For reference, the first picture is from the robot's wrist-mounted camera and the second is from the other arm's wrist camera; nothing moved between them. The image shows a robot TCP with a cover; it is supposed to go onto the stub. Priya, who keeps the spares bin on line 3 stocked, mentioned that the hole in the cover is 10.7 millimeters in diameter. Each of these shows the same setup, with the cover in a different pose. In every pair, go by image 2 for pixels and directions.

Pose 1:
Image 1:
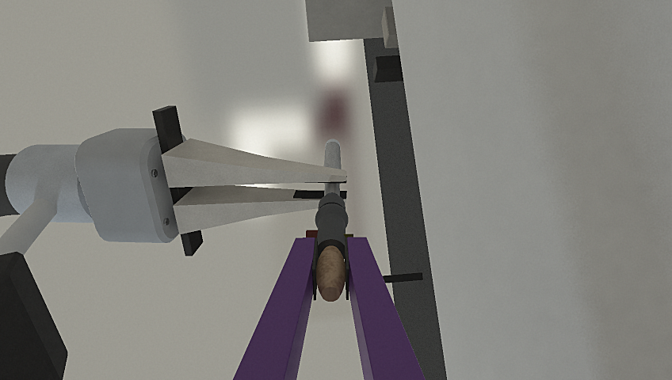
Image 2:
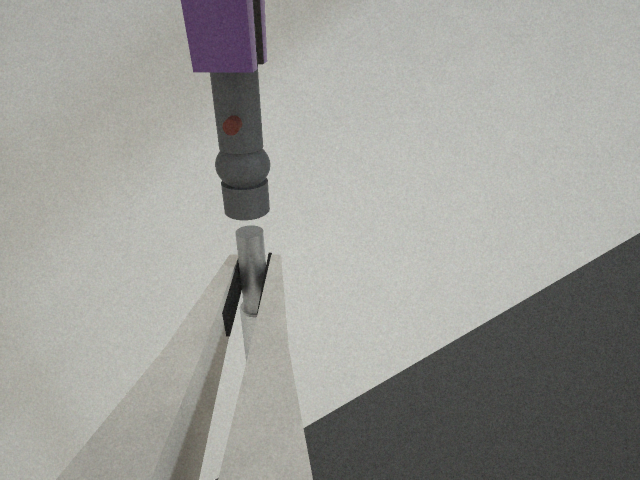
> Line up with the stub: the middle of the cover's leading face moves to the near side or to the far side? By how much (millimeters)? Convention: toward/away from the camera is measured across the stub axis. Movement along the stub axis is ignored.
0.0 mm
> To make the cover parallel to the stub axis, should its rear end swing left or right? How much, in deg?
0 deg
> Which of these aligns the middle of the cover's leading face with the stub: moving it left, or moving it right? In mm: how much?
0.0 mm
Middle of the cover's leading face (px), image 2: (247, 211)

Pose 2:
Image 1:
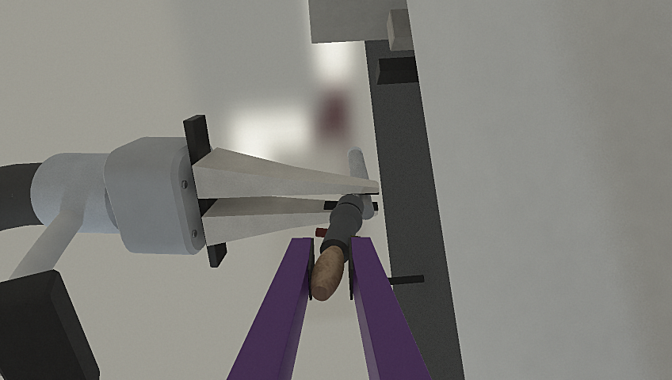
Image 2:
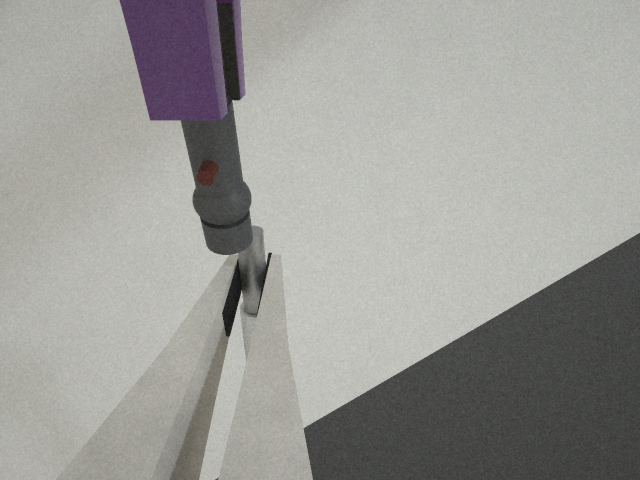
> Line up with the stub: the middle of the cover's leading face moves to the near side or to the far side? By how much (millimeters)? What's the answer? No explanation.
8.0 mm to the far side
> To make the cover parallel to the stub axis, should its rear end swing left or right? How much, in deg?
2 deg right
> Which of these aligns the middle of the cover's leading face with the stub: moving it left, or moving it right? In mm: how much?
7.1 mm right
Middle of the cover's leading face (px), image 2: (229, 240)

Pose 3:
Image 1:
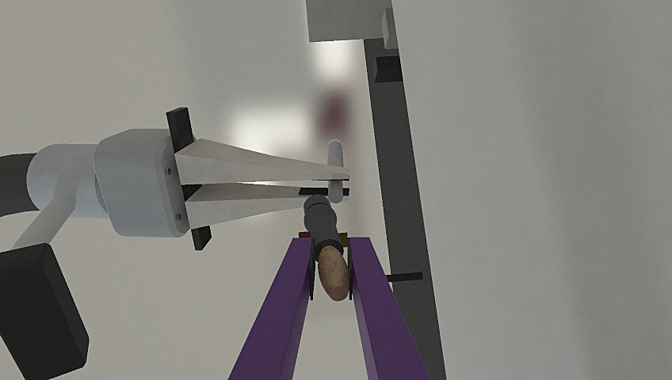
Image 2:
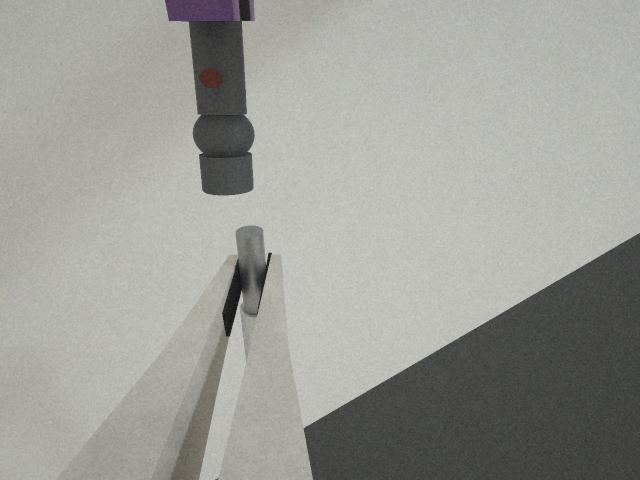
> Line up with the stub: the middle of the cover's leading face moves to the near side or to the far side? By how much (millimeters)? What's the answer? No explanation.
10.2 mm to the far side
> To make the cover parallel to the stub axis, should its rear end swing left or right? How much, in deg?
2 deg left
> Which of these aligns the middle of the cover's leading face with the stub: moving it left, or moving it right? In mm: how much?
5.5 mm right
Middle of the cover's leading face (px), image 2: (228, 189)

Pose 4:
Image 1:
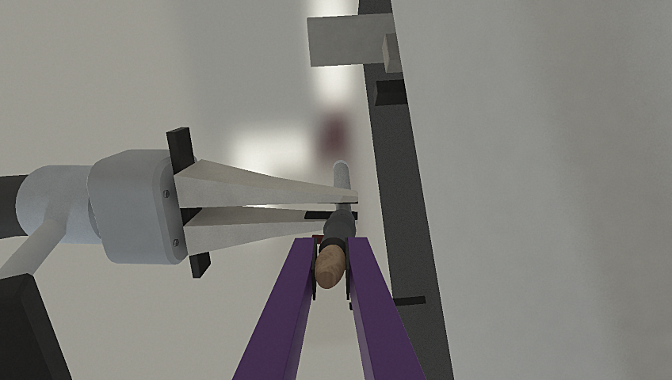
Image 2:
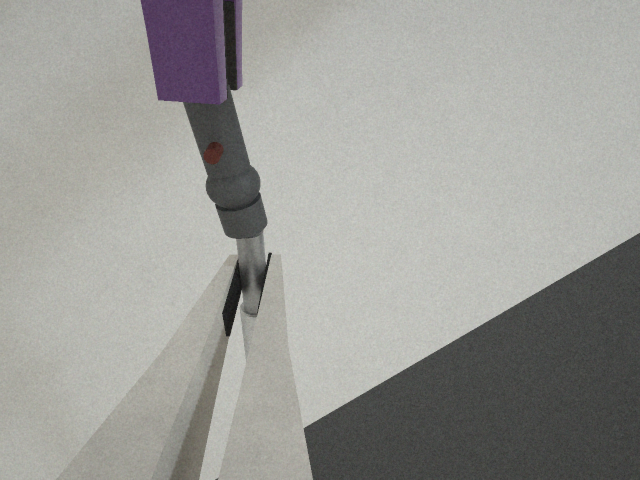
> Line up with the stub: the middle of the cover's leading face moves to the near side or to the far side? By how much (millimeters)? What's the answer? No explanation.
1.2 mm to the far side
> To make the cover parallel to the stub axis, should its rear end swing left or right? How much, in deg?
9 deg right
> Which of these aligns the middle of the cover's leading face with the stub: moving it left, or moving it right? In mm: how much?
1.0 mm right
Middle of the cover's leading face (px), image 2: (246, 226)

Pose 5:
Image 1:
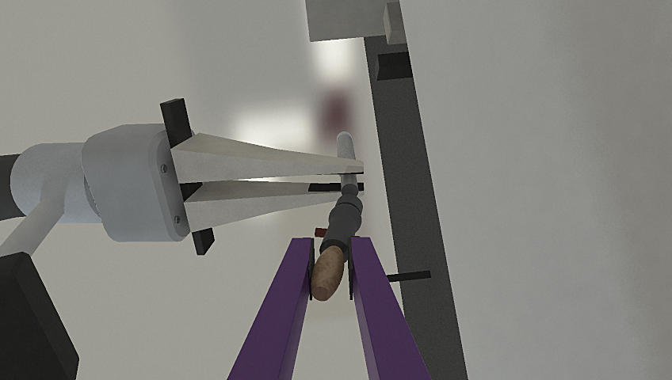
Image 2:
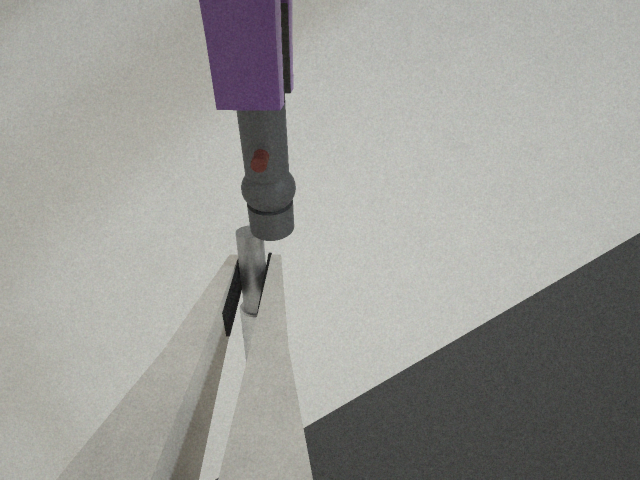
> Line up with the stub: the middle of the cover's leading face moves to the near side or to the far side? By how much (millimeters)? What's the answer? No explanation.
1.9 mm to the far side
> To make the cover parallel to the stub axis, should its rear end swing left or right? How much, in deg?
2 deg right
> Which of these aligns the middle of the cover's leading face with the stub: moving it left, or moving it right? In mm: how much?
8.4 mm left
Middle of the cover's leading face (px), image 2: (272, 227)
